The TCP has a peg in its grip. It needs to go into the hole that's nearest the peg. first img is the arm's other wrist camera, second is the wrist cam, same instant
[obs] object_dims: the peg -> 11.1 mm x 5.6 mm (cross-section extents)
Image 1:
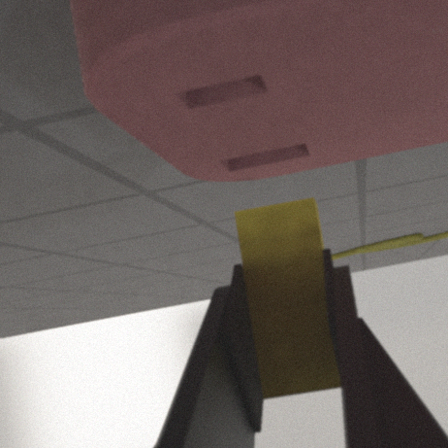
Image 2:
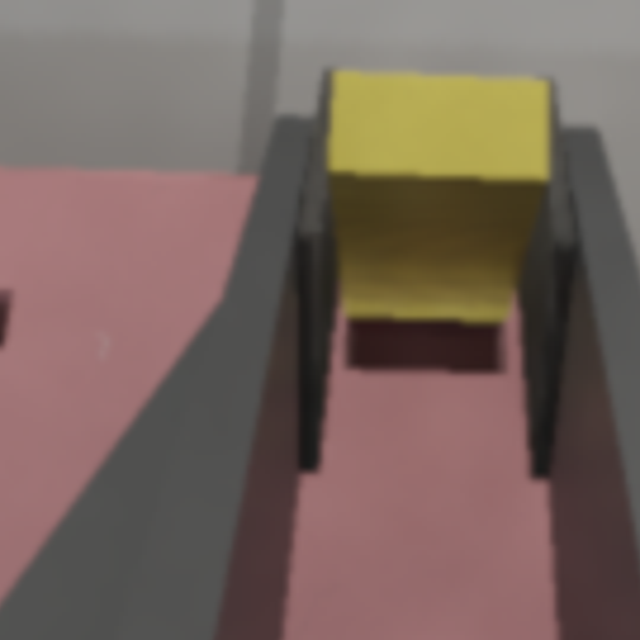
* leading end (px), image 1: (276, 207)
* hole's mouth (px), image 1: (266, 158)
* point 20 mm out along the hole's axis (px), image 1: (291, 300)
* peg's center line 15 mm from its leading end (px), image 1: (293, 313)
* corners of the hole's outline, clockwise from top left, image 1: (219, 161), (305, 143), (309, 155), (230, 171)
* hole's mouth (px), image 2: (426, 330)
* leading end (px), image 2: (427, 277)
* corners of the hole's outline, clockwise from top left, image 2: (347, 286), (508, 290), (507, 374), (342, 370)
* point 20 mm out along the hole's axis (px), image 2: (428, 237)
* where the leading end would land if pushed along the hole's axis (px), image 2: (426, 306)
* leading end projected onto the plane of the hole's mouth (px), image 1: (268, 161)

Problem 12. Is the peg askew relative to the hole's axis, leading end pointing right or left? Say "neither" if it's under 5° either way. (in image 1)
neither

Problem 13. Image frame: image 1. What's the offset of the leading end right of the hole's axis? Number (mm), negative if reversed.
0.3

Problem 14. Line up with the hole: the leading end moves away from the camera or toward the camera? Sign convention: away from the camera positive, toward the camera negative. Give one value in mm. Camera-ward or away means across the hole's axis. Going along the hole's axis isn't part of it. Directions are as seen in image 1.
-1.8
